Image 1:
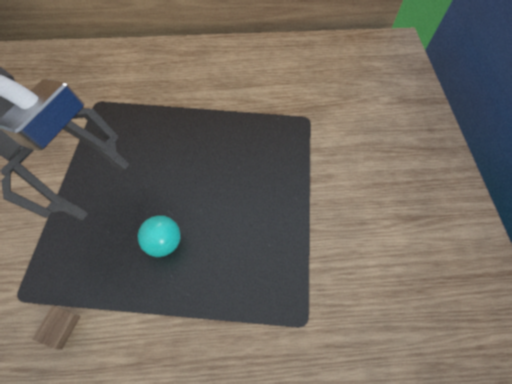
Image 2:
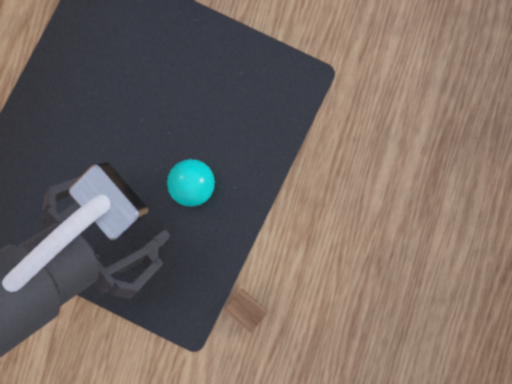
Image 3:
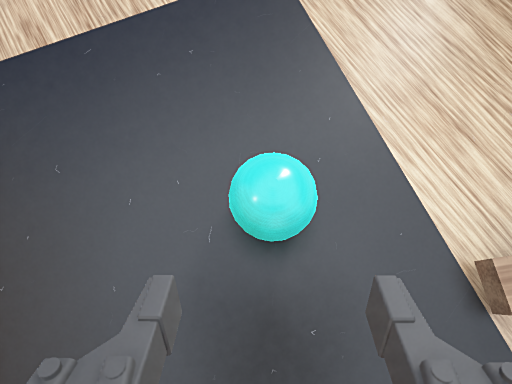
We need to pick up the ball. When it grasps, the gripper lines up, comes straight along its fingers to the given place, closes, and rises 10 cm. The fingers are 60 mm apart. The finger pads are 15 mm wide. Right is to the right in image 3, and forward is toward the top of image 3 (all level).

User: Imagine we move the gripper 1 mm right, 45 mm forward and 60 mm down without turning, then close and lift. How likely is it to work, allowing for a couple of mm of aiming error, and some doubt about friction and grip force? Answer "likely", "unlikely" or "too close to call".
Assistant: too close to call

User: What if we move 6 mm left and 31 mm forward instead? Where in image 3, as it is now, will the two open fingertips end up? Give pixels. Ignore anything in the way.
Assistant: [167, 200] and [340, 199]

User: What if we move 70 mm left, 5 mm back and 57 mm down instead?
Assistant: [66, 305] and [187, 306]

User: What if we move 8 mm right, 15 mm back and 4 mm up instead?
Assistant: [198, 348] and [407, 350]

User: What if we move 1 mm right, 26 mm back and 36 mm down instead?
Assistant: [199, 362] and [350, 363]

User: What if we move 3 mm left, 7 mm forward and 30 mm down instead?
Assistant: [191, 277] and [337, 277]

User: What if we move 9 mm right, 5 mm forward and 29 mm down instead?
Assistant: [220, 280] and [368, 280]

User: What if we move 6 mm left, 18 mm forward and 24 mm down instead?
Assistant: [181, 247] and [329, 247]

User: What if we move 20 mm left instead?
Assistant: [115, 293] and [303, 294]
